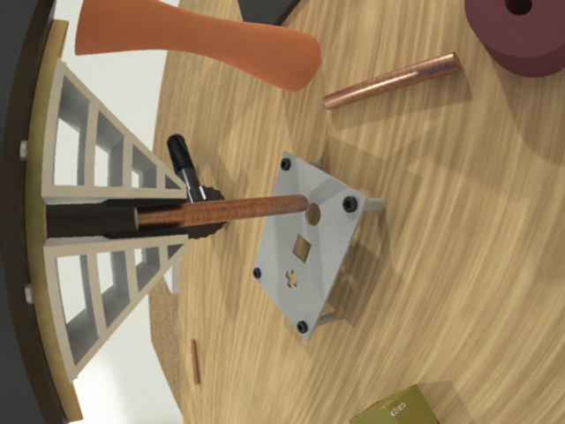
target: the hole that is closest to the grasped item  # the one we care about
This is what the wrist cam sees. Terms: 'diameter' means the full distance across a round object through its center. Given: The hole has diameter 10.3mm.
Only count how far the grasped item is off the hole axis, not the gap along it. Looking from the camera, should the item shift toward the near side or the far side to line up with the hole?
Near side
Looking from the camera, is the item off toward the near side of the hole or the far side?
Far side
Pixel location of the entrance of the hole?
(312, 214)
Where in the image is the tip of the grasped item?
(306, 202)
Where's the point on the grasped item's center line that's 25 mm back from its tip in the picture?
(258, 207)
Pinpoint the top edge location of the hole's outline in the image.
(312, 202)
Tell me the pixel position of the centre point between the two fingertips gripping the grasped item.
(178, 216)
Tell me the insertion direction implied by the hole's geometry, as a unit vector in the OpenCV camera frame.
[0.81, -0.02, 0.59]
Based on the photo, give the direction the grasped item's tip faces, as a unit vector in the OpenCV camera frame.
[0.80, -0.09, 0.59]
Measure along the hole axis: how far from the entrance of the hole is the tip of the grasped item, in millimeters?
1.9 mm
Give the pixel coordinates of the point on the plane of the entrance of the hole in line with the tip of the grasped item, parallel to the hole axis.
(309, 202)
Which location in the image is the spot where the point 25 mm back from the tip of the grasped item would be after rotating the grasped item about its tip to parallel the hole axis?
(257, 202)
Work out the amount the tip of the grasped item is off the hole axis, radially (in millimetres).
5.6
